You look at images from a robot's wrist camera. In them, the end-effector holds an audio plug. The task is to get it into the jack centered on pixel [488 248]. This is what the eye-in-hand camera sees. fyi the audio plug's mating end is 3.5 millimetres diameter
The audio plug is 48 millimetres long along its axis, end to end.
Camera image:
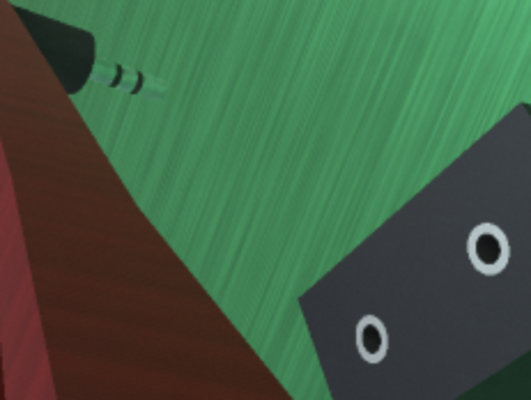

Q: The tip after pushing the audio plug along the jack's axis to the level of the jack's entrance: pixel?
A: [386, 147]
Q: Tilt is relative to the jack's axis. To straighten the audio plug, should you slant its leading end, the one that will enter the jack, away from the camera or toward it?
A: toward
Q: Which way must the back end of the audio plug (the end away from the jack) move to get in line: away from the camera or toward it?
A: Away from the camera
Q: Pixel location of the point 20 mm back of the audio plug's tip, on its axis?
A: [41, 49]
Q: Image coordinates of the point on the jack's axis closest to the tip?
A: [225, 186]
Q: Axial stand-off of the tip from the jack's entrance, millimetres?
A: 37.5 mm
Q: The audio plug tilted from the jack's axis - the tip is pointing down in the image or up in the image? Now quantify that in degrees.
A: down, 5°
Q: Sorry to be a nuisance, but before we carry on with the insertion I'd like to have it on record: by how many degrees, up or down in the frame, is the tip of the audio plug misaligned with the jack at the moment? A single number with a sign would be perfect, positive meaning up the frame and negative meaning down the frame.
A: -5°
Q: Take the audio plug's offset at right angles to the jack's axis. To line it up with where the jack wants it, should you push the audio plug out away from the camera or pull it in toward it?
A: Pull in
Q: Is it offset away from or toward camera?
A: Away
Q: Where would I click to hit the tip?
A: [161, 91]
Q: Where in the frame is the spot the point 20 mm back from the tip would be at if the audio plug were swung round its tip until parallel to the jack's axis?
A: [35, 60]
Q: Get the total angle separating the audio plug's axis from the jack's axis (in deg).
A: 6°
